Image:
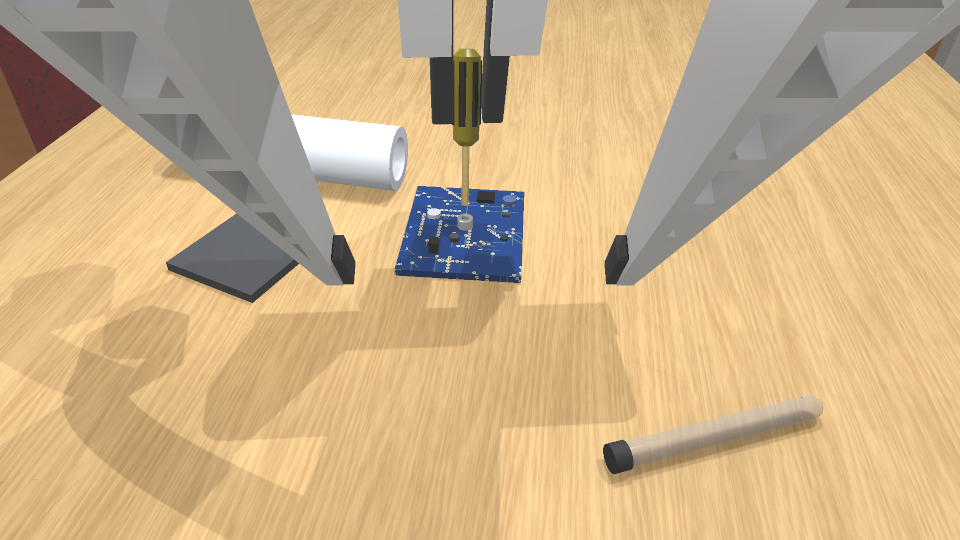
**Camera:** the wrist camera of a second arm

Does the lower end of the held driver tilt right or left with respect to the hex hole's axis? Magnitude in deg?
0°
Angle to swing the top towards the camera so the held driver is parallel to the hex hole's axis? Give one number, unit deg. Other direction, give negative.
+15
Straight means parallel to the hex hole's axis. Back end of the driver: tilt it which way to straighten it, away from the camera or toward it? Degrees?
Toward the camera, 15°
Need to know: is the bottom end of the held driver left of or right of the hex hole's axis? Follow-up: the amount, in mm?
Left, 0.1 mm
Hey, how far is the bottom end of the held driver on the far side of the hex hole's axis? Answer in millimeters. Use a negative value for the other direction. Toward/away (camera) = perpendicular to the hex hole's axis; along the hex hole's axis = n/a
+0.8
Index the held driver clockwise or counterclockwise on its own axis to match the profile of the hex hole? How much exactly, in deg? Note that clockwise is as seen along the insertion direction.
Hard to tell from this view: somewhere between 33° clockwise and 27° counterclockwise. I'd look again from closer, or from another side.
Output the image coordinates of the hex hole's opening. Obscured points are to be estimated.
(465, 217)
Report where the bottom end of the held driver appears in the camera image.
(465, 205)
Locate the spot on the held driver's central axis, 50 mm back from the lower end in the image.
(466, 104)
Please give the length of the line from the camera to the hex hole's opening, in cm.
34.2 cm
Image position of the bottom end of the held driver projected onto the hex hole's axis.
(465, 206)
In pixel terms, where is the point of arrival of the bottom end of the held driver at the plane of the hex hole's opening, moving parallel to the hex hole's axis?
(464, 216)
